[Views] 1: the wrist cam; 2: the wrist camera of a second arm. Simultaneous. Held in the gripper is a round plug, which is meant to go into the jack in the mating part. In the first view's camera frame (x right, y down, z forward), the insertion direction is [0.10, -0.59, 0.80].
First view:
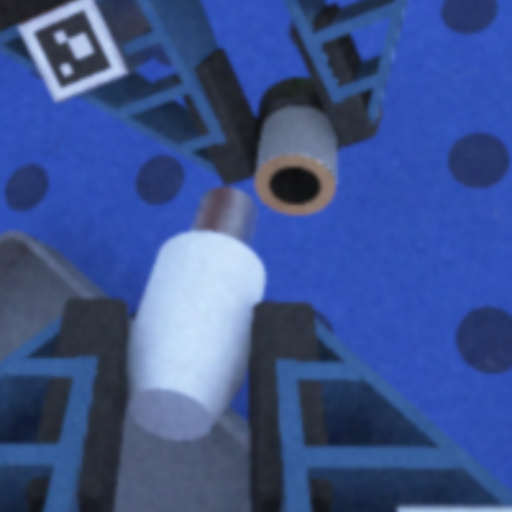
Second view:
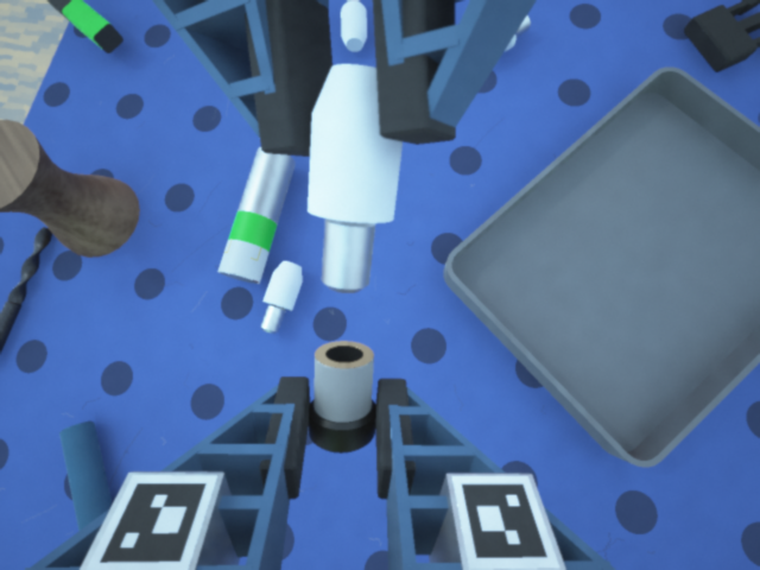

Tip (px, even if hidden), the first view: (230, 203)
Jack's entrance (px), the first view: (295, 185)
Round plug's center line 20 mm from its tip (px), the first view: (201, 304)
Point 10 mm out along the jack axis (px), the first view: (291, 223)
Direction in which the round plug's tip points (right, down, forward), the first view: [0.16, -0.57, 0.80]
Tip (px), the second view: (345, 287)
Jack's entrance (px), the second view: (344, 353)
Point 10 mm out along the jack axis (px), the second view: (345, 317)
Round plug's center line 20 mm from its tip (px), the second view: (354, 179)
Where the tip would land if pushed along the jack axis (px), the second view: (341, 396)
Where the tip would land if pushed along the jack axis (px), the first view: (246, 110)
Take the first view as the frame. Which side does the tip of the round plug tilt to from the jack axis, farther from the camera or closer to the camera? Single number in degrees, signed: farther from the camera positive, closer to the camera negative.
0
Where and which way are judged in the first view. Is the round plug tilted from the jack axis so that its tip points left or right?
Right
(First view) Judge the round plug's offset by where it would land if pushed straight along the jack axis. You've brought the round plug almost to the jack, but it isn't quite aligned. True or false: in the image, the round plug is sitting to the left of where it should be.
True
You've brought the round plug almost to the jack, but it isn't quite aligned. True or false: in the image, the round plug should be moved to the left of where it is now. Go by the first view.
False
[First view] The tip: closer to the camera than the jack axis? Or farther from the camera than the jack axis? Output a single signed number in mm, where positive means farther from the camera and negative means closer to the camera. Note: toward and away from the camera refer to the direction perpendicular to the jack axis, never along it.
-16.1
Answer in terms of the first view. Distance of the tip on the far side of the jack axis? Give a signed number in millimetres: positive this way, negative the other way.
-16.1
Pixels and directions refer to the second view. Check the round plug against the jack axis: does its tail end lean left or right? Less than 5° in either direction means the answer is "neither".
neither
